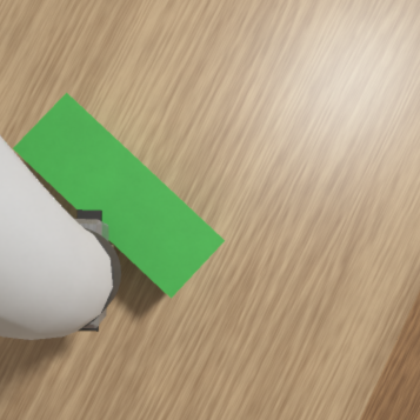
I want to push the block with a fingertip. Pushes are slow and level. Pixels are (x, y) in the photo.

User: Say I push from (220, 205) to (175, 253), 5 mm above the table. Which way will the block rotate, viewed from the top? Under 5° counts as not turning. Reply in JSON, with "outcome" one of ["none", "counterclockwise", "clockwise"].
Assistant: {"outcome": "clockwise"}
